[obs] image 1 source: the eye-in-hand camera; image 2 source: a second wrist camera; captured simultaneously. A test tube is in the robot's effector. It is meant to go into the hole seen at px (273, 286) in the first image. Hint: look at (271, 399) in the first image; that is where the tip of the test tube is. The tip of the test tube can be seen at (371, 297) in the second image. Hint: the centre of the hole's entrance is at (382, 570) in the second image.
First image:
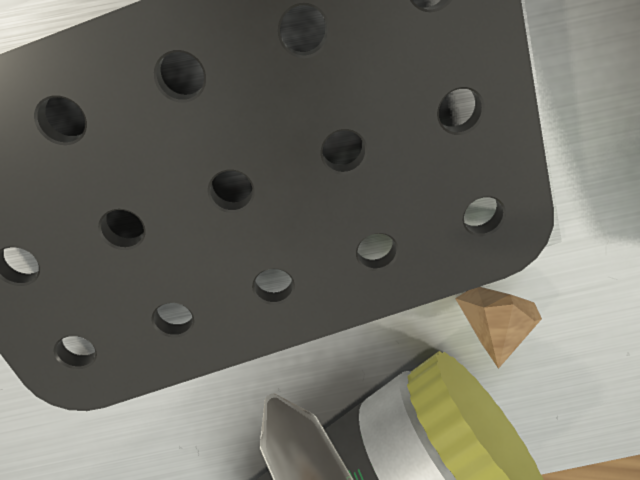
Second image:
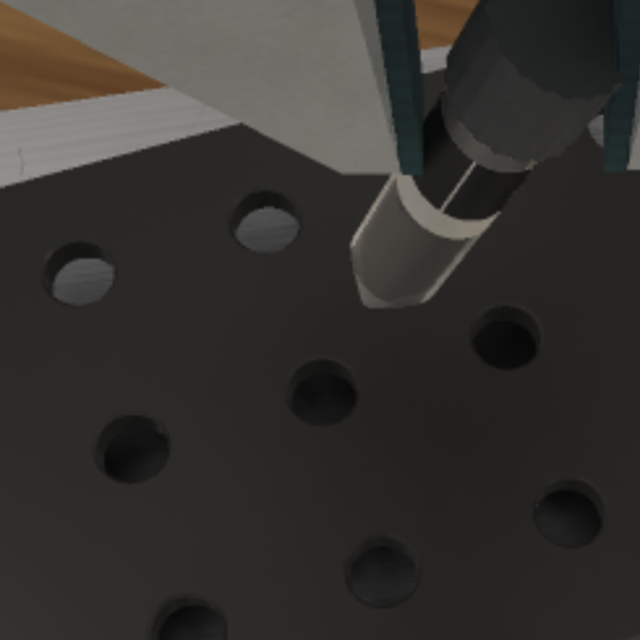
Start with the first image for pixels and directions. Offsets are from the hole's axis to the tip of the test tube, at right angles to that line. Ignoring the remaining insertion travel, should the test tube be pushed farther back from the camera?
Yes.

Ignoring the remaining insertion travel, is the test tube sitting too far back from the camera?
No.

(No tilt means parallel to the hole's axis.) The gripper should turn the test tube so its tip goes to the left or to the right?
So the tip goes to the right.

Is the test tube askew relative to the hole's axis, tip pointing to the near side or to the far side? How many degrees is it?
Far side, 1 degree
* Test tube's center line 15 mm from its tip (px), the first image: (304, 463)
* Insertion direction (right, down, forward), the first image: [-0.08, -0.45, 0.89]
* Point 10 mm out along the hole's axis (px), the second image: (381, 552)
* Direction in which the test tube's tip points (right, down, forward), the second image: [-0.38, 0.20, 0.90]
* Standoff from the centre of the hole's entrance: 61.0 mm
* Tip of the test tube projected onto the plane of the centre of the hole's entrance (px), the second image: (383, 477)
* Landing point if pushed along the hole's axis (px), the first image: (271, 239)

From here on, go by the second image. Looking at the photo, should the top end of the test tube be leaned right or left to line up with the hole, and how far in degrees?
Left, 19°

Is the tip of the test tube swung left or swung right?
It's swung left.
